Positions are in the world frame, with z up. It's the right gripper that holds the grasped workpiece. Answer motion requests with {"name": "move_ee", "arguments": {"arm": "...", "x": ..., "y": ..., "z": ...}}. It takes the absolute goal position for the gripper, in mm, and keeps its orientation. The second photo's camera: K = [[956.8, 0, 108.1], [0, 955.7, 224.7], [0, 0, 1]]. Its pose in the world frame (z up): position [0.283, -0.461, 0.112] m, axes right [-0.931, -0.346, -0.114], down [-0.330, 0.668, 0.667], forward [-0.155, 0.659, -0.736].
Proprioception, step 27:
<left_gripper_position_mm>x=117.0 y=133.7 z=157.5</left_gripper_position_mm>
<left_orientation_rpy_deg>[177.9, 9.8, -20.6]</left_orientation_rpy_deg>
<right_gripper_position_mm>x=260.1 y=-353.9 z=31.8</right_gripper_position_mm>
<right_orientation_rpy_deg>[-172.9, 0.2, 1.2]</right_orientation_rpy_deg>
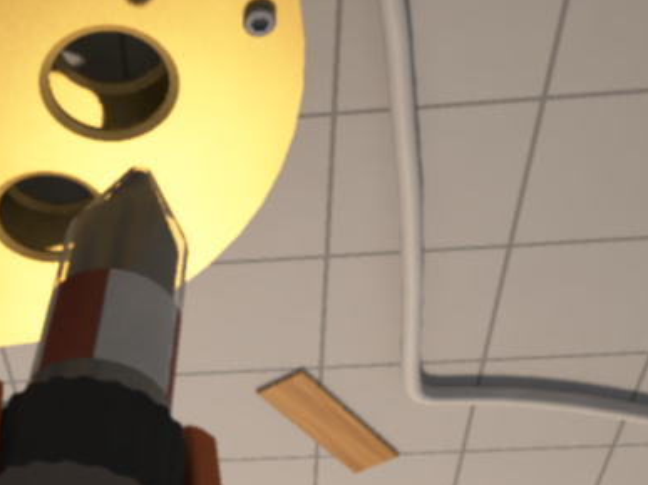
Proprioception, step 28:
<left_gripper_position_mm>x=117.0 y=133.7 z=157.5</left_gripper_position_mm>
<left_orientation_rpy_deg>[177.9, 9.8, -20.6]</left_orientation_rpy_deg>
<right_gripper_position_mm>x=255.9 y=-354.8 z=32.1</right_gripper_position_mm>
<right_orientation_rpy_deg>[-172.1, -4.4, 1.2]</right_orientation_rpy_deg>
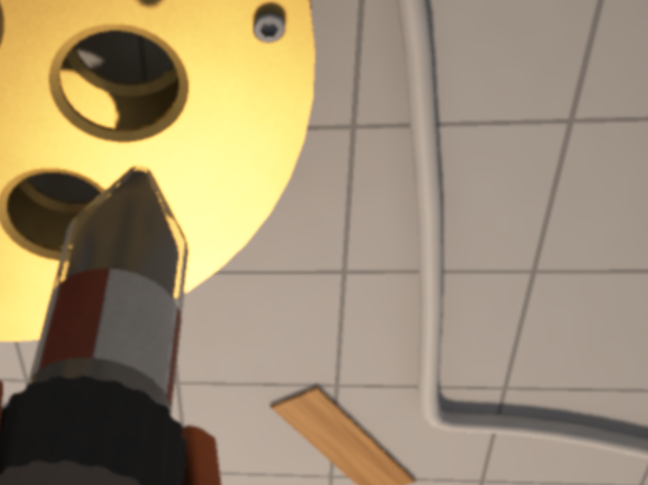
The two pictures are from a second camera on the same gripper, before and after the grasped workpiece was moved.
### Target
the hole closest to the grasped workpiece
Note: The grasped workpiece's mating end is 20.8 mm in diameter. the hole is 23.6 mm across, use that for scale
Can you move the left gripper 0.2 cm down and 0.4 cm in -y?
{"name": "move_ee", "arguments": {"arm": "left", "x": 117.0, "y": 129.7, "z": 155.5}}

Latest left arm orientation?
[177.9, 9.8, -20.6]

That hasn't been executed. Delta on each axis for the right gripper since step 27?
x=-4.2 y=-0.9 z=0.3
